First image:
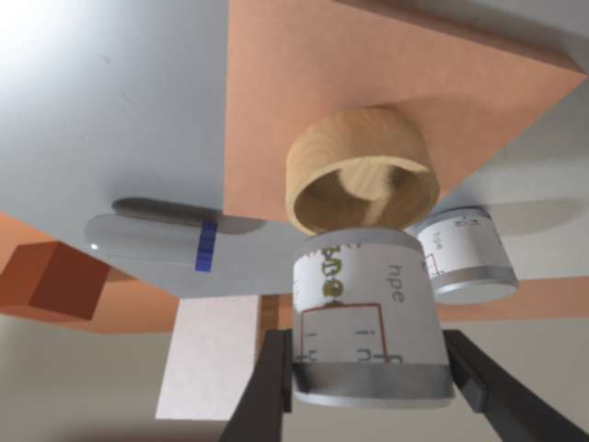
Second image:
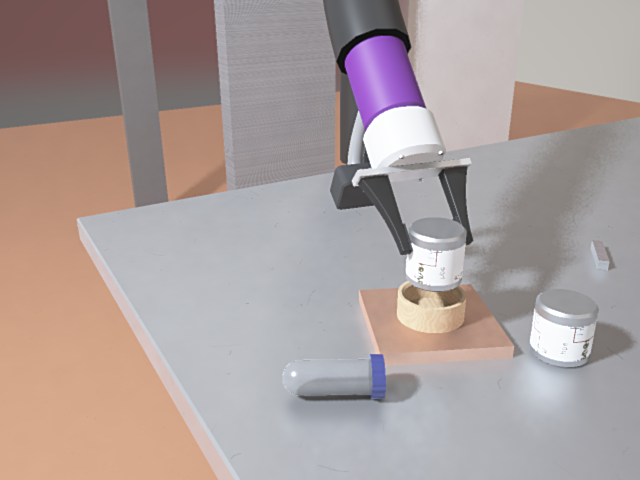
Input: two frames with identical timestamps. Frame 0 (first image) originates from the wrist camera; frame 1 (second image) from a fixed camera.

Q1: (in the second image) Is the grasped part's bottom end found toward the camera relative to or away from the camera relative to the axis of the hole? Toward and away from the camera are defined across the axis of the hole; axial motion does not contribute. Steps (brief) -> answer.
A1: The second image: leading end at (433, 279), hole at (431, 292)
The first image: leading end at (355, 250), hole at (359, 208)
Let g be the gap along the axis, d the offset away from the second image's camera, and s the offset to the right in the second image
s ≈ 0.4 mm
In the second image it looks 10.8 mm out along the axis: 0.89 g + 0.47 d = 10.8
In the first image it looks 14.6 mm out along the axis: 0.85 g - 0.37 d + 0.38 s = 14.6
Solving: g = 14.8 mm, d = -5.0 mm
Final answer: Toward
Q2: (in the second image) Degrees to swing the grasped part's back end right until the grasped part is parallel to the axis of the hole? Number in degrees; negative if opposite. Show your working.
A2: Leading end at (433, 279)
30 mm back along its center line: (436, 245)
If it were straight, that would be at (435, 244)
The difference has a component of 0.2 px right
At about 1.33 px/mm, that's 0.2 / 1.33 = 0.2 mm
Its back end leans asin(0.2 / 30) = 0° that way
Final answer: 0
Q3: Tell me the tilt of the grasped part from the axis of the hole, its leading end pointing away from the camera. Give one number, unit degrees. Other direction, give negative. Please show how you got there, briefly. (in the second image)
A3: If it were straight, the grasped part would be seen about 64° from end-on
It's seen about 61° from end-on
Its back end leans 64 - 61 = 3° toward the camera, so its leading end points away from the camera
Final answer: 3
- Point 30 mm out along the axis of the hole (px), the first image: (370, 289)
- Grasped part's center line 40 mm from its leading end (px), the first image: (367, 381)
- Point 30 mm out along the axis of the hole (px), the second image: (434, 259)
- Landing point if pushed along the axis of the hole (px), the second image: (432, 295)
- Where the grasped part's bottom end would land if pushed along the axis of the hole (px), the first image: (351, 215)
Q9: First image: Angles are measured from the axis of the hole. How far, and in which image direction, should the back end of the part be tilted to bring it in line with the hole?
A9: 2° to the right
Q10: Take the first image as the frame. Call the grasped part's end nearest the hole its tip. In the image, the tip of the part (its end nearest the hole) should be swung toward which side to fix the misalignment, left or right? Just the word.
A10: left
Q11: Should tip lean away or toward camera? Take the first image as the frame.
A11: away
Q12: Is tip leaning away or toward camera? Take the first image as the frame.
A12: toward
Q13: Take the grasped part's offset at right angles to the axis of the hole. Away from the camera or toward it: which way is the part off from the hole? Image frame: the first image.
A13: away
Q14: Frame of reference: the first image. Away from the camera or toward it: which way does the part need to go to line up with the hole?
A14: toward
